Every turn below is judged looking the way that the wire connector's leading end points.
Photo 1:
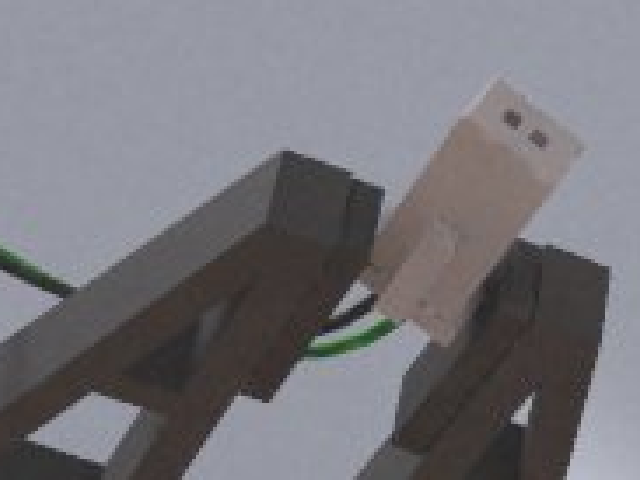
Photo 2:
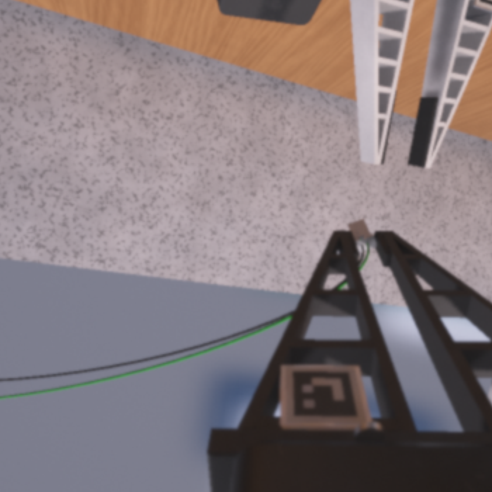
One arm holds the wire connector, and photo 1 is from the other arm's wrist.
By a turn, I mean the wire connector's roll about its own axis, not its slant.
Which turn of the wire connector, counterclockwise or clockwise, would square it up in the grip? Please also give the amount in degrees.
22 degrees clockwise
